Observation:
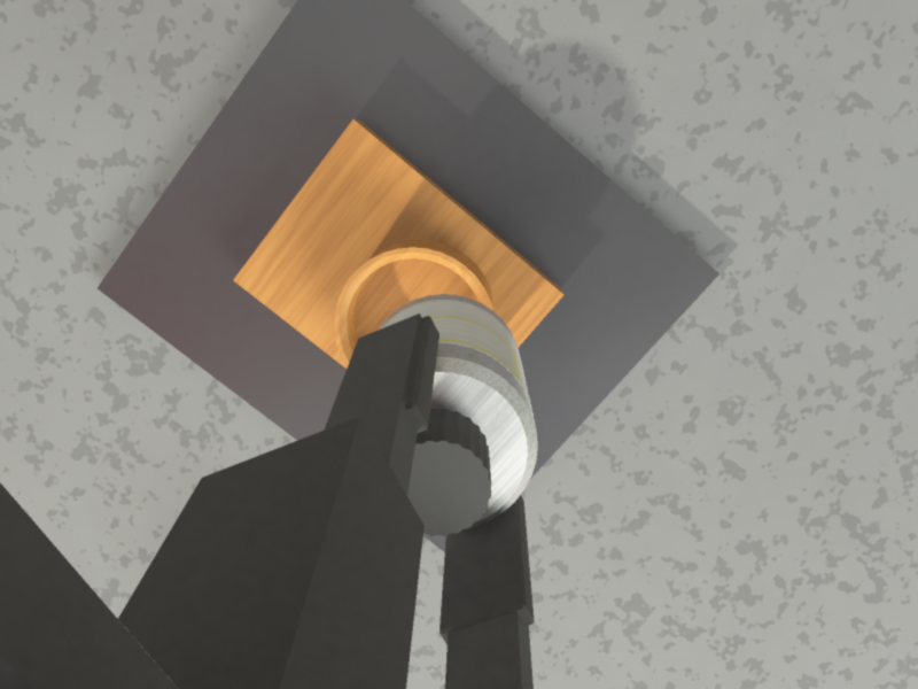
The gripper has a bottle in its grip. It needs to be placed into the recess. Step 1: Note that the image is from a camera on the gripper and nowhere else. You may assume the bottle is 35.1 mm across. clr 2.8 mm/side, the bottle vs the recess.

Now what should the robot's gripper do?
Swing the bottle's back end 3° left and 5° up in the image, pivoting on its leading end. Shift the bottle 11.9 mm left. Then guide it straight in.
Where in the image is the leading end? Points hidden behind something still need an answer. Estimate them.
(444, 363)
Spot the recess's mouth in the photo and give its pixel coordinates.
(414, 328)
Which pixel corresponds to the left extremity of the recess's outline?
(345, 328)
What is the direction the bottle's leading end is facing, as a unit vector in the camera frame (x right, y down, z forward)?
[-0.01, -0.32, 0.95]
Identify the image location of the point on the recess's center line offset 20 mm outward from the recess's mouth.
(406, 345)
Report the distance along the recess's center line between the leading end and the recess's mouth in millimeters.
Can't tell exactly from nearly end-on: probably 25 to 47 mm. A side view would help.
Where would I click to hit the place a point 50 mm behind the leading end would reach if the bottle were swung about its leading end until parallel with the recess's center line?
(424, 444)
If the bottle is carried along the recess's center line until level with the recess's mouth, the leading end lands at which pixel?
(454, 324)
